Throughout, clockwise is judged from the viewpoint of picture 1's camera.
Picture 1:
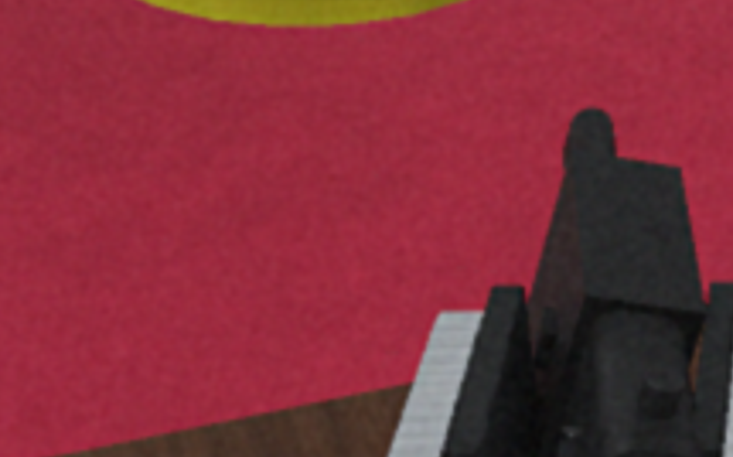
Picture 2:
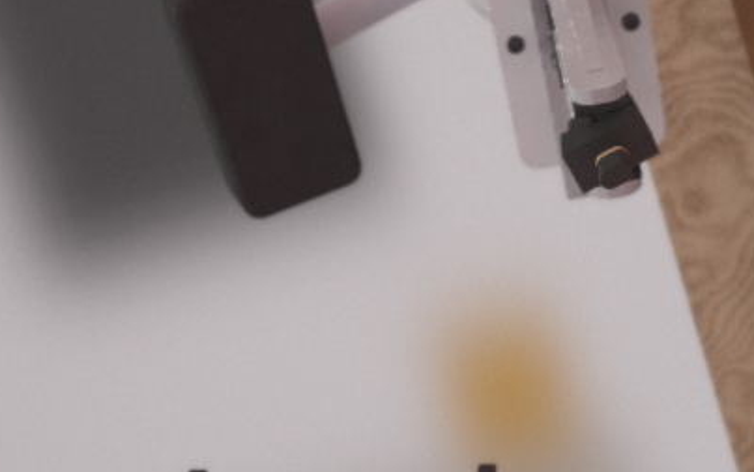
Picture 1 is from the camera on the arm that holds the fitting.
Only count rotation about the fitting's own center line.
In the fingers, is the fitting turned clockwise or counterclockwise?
Clockwise
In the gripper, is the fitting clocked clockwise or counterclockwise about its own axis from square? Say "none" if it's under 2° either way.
Clockwise
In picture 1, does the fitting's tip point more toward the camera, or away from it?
Away
